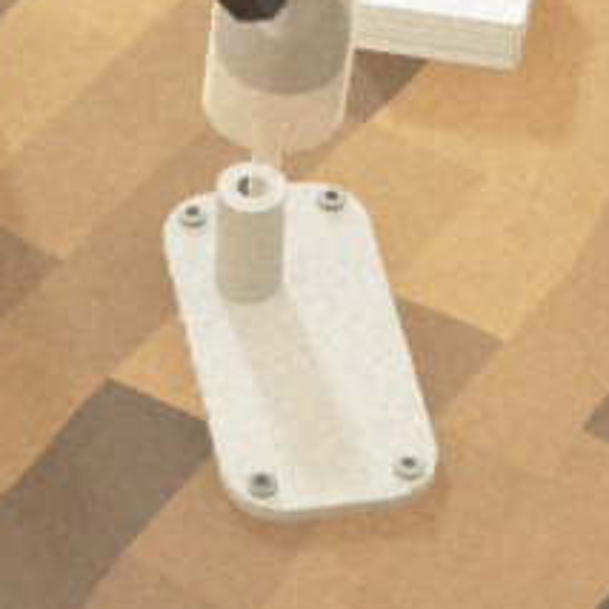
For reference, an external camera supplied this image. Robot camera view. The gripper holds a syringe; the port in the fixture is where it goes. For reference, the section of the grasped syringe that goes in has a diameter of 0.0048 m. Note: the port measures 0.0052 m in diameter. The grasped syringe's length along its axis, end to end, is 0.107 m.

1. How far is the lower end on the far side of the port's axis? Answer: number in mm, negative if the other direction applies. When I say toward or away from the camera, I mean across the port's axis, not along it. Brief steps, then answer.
Lower end at (259, 199), port at (252, 186)
Gap along the axis ≈ 5.2 mm
Pushed straight in, it lands at (258, 223)
Its miss has a component of 36.5 px nearer to the camera
Scale that way ≈ 4.39 px/mm
Offset = 36.5 / 4.39 = 8.3 mm
Final answer: -8.3

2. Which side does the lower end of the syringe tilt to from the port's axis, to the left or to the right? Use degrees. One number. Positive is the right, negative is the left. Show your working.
Lower end at (259, 199)
30 mm back along its center line: (278, 63)
If it were straight, that would be at (266, 58)
The difference has a component of 12.6 px to the right
At about 6.57 px/mm, that's 12.6 / 6.57 = 1.9 mm
Its top leans asin(1.9 / 30) = 4° that way, so its lower end points to the left
Final answer: -4
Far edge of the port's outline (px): (252, 175)
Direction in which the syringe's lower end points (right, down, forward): [-0.05, 0.61, 0.79]
